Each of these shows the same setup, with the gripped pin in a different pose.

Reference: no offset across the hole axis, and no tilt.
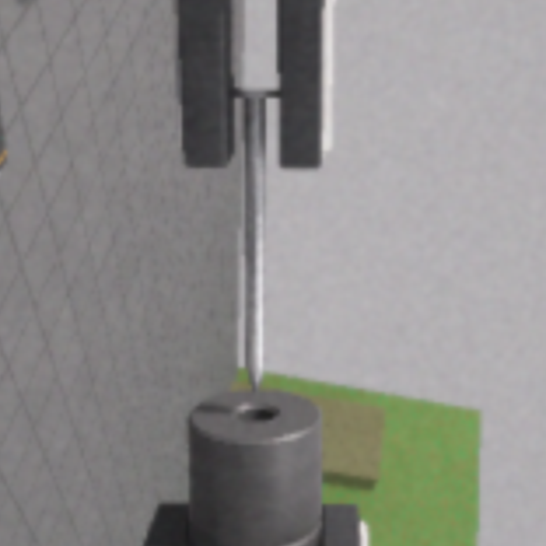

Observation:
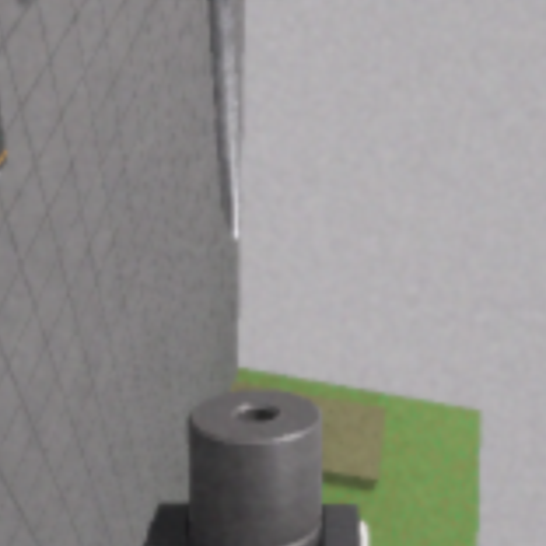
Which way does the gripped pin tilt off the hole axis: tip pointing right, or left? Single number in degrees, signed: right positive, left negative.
+3.3

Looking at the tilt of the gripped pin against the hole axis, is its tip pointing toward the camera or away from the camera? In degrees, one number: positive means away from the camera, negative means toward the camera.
-1.2

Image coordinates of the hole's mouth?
[255, 412]

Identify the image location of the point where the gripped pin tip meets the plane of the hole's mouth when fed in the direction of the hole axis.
[235, 407]

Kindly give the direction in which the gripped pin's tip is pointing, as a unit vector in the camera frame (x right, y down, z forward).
[0.05, 0.99, 0.16]

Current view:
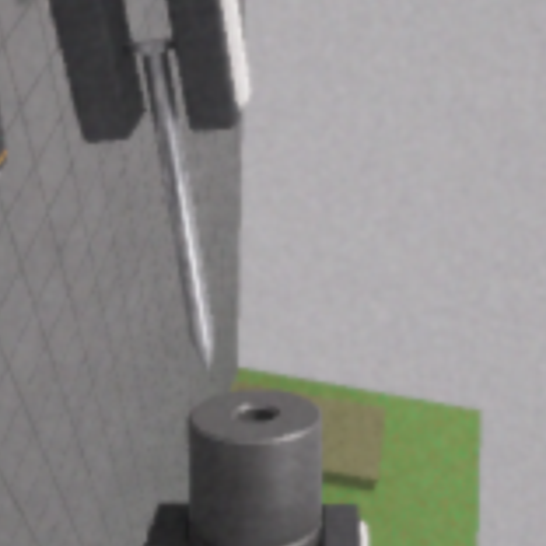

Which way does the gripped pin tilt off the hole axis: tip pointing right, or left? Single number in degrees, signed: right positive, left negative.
+7.6

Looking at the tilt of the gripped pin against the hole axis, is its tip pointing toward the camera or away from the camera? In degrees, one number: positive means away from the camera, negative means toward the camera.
+7.6

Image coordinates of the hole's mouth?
[255, 412]

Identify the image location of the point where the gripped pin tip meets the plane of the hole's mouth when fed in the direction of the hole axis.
[208, 433]

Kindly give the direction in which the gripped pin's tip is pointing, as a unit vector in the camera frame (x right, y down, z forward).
[0.10, 0.94, 0.32]

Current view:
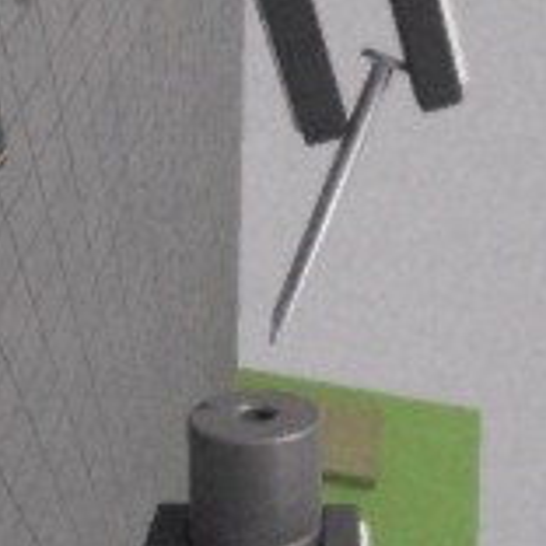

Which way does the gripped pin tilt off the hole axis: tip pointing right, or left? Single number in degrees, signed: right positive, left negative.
-21.0

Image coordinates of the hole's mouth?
[255, 412]

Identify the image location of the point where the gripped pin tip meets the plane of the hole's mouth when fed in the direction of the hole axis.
[270, 413]

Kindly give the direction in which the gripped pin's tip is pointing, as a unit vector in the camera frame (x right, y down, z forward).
[-0.37, 0.92, 0.15]

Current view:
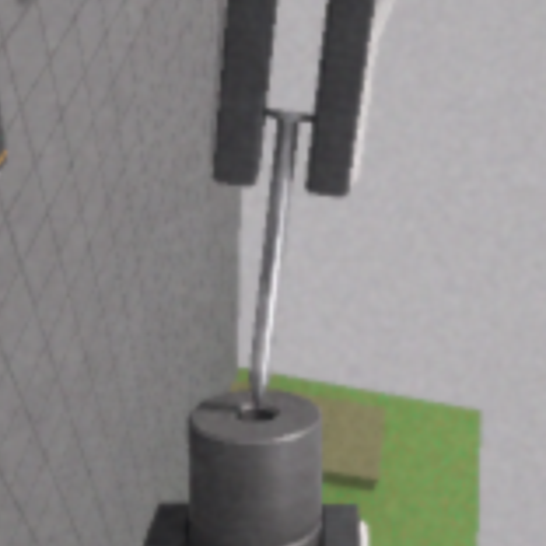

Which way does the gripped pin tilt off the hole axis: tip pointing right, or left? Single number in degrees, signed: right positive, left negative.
-6.2

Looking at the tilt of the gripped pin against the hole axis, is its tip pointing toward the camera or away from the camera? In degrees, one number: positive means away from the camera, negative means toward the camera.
+0.9

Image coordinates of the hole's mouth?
[255, 412]

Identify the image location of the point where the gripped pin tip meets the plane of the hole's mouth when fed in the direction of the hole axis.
[255, 410]

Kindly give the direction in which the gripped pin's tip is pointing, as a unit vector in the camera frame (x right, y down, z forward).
[-0.12, 0.98, 0.18]
